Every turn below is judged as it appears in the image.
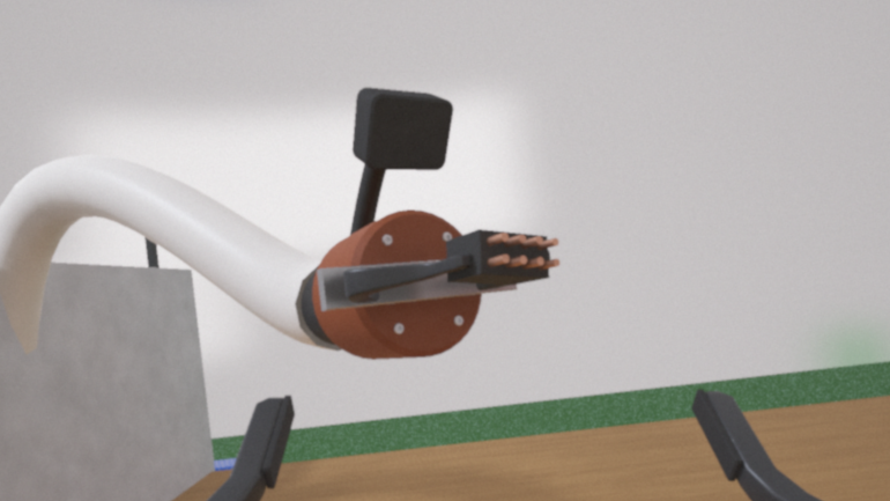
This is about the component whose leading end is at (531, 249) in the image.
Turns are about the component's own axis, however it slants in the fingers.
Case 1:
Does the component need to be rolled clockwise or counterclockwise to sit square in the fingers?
counterclockwise
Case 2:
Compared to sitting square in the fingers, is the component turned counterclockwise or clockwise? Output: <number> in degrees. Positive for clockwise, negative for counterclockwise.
7
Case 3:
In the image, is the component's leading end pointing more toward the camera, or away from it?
toward
